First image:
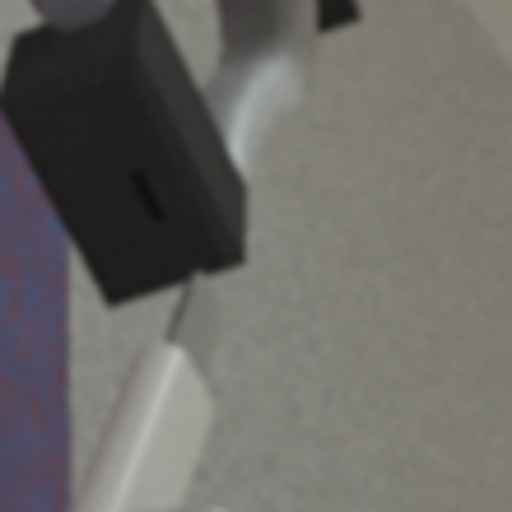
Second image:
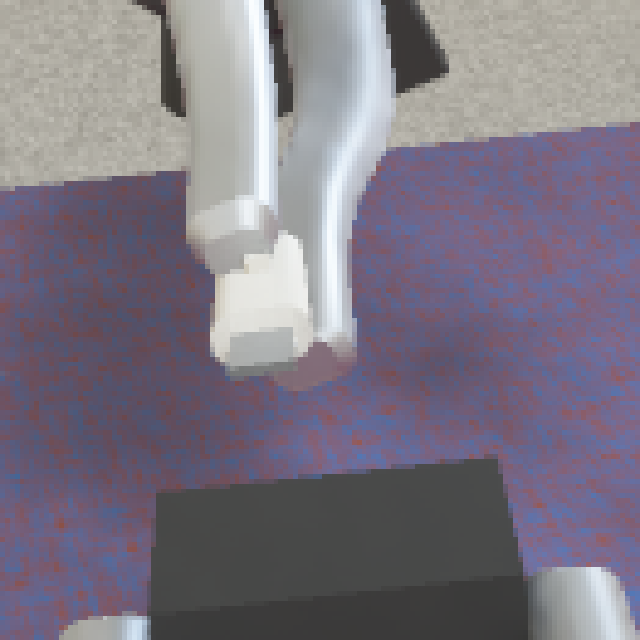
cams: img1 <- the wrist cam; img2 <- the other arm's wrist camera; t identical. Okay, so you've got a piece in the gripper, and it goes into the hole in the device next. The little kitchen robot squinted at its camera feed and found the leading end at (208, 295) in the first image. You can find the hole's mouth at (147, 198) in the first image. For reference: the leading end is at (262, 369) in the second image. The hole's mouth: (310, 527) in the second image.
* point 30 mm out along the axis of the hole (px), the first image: (125, 393)
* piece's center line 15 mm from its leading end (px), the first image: (162, 415)
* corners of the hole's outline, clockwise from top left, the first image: (128, 175), (140, 171), (166, 221), (155, 225)
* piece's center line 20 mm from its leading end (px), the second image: (261, 313)
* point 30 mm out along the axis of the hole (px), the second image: (300, 335)
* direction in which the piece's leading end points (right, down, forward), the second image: [0.05, 0.02, -1.00]
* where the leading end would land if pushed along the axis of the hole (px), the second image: (263, 469)
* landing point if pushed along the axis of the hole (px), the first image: (213, 206)
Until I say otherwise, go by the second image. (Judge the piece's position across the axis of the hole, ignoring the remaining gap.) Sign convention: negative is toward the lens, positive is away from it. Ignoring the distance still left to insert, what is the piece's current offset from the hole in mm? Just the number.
-6
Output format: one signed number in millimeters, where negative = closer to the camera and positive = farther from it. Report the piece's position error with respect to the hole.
-6
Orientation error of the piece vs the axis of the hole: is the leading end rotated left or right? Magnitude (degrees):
0°
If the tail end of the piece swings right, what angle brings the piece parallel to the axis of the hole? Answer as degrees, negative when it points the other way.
0
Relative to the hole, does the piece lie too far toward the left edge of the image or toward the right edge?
It lies too far toward the left edge.
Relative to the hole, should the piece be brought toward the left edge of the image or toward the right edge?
It should be brought toward the right edge.
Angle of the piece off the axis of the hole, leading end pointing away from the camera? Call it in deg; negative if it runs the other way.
-15
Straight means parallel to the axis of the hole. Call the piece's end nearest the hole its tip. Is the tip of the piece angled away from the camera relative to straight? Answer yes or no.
no
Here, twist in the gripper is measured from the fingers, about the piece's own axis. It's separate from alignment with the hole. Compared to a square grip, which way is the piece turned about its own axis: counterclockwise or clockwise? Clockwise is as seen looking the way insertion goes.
counterclockwise
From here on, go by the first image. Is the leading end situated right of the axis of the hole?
yes
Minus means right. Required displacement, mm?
7 mm
